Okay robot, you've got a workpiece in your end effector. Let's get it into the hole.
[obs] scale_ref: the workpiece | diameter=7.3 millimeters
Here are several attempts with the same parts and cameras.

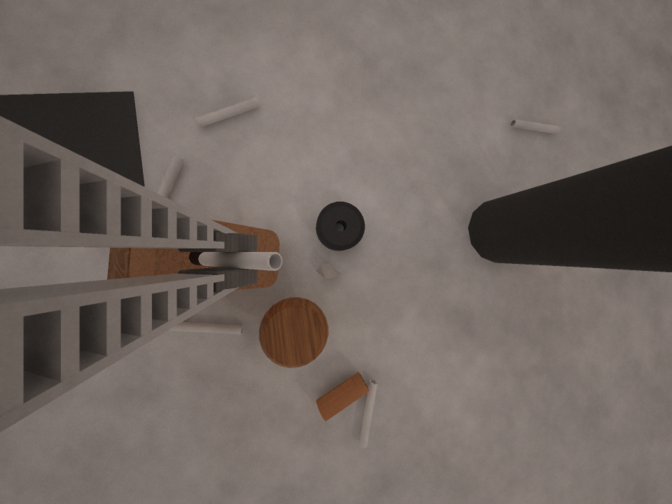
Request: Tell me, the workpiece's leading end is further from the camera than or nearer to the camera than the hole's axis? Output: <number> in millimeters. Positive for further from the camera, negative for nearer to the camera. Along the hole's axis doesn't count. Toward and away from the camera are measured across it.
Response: -0.4

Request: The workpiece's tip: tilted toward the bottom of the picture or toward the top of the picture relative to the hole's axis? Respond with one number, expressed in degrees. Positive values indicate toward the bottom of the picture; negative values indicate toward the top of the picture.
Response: 0

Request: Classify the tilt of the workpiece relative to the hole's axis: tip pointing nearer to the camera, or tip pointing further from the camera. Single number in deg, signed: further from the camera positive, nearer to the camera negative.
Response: 0

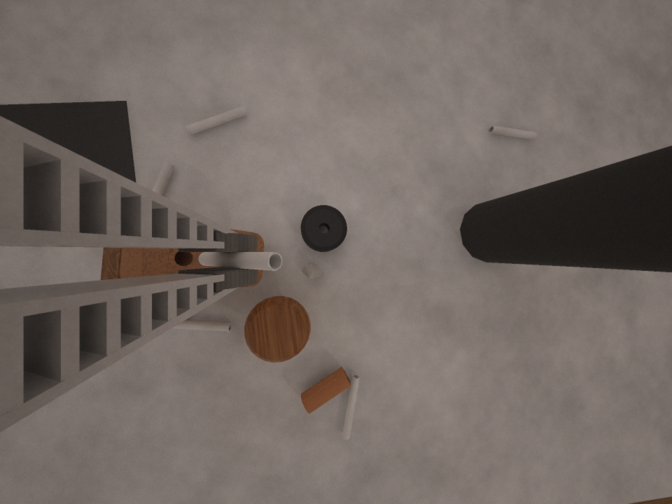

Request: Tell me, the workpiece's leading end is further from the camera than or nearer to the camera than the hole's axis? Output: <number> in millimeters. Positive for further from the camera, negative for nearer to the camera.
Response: 0.0

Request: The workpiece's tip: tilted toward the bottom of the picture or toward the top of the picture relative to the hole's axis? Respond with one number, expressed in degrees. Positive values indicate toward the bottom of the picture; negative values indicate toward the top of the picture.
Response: 0

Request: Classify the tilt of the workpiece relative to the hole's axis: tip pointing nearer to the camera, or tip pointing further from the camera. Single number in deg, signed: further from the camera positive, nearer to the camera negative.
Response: 0

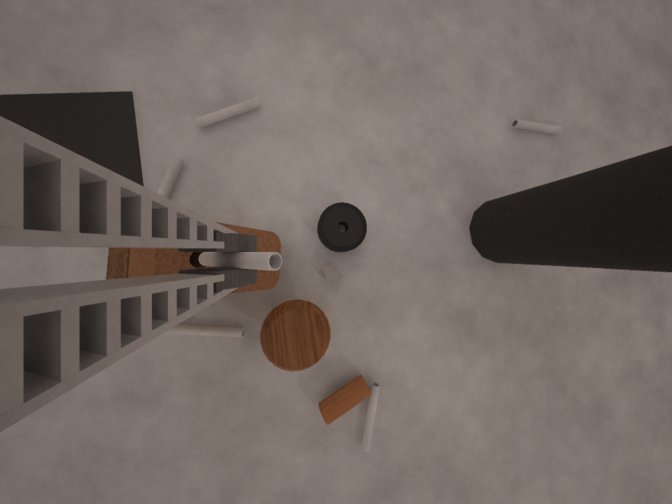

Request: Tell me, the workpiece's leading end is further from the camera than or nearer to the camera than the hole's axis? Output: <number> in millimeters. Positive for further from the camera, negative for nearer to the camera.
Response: +0.4

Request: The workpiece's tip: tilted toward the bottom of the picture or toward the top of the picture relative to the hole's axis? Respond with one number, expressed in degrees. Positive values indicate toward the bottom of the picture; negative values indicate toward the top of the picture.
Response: 0

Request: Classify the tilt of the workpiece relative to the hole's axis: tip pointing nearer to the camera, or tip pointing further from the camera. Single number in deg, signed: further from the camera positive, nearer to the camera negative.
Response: 0

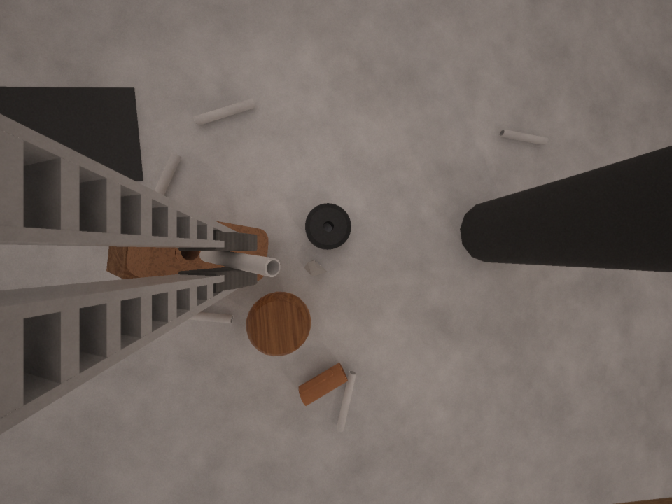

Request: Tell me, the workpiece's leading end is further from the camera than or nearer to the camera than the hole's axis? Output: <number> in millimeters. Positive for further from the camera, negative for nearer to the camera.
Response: -2.3

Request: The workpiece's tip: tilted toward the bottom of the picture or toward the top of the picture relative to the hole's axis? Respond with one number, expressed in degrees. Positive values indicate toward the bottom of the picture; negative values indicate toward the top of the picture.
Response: -2

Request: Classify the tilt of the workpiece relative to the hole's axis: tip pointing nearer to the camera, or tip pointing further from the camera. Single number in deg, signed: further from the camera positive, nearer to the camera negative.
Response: +1

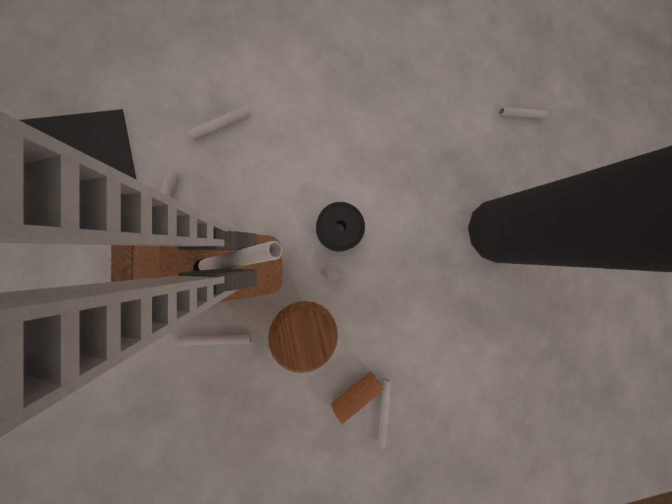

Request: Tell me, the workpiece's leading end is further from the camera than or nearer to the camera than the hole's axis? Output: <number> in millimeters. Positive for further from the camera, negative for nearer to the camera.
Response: -1.3

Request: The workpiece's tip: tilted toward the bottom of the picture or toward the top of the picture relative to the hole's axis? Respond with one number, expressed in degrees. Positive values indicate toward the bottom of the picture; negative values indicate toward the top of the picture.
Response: +4

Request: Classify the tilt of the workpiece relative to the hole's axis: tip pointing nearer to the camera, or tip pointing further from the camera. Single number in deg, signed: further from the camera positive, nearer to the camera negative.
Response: 0
